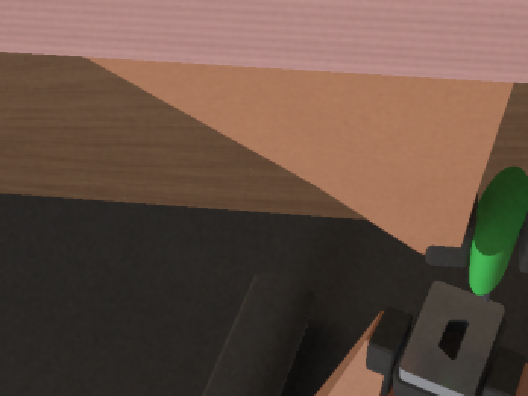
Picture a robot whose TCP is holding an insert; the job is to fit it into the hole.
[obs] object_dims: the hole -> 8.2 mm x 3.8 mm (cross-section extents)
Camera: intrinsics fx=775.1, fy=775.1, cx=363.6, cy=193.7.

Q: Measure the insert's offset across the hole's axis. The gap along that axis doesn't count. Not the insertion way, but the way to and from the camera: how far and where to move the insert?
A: 3.3 mm closer to the camera
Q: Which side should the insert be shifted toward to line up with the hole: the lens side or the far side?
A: the lens side
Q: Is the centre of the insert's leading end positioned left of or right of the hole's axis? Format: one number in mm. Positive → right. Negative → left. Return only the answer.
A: +3.2
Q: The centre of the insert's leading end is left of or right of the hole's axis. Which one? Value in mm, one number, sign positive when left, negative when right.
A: -3.2
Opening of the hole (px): (452, 336)
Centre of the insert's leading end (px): (486, 277)
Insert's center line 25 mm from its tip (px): (499, 218)
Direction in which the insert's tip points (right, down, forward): [0.07, 0.42, 0.90]
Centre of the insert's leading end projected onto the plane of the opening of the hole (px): (472, 325)
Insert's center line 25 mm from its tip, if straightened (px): (503, 215)
